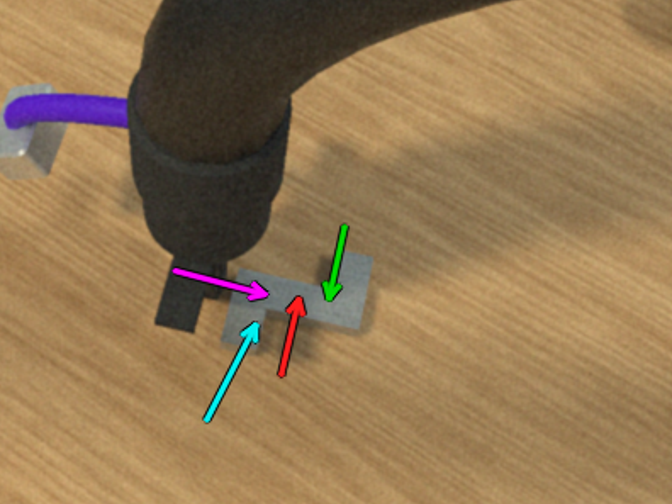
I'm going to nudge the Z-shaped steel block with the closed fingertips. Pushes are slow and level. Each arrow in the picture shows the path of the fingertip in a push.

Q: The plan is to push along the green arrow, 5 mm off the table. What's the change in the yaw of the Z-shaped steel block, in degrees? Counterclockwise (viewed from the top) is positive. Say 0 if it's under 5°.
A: -24
